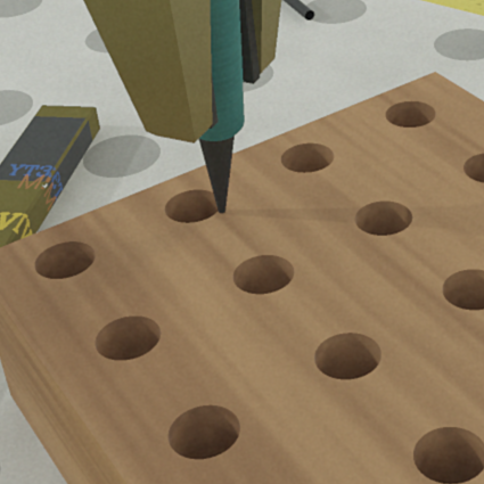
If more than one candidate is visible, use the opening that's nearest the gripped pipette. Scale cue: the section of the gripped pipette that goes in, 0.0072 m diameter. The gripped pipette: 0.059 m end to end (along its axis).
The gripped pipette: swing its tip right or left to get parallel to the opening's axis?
right
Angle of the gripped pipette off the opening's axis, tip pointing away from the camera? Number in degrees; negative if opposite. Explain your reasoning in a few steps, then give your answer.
Tip at [221, 210]
30 mm back along its center line: [213, 92]
If it were straight, that would be at [202, 74]
The difference has a component of 16.9 px towards the camera
At about 2.81 px/mm, that's 16.9 / 2.81 = 6.0 mm
Its rear end leans asin(6.0 / 30) = 12° that way, so its tip points away from the camera
=> 12
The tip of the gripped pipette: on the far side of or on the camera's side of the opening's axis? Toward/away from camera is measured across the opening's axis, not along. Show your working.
Tip at [221, 210], opening at [192, 205]
Gap along the axis ≈ 0.3 mm
Pushed straight in, it lands at [222, 212]
Its miss has a component of 10.7 px towards the camera
Scale that way ≈ 3.03 px/mm
Offset = 10.7 / 3.03 = 3.5 mm
=> camera's side
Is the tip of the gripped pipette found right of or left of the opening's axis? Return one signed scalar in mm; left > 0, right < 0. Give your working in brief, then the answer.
Tip at [221, 210], opening at [192, 205]
Gap along the axis ≈ 0.3 mm
Pushed straight in, it lands at [222, 212]
Its miss has a component of 27.9 px right
Scale that way ≈ 5.28 px/mm
Offset = 27.9 / 5.28 = 5.3 mm
=> -5.3
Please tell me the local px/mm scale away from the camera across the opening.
3.0
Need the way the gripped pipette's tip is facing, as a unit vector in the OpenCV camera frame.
[-0.04, 0.73, 0.69]
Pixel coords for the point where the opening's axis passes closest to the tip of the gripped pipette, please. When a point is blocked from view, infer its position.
[192, 204]
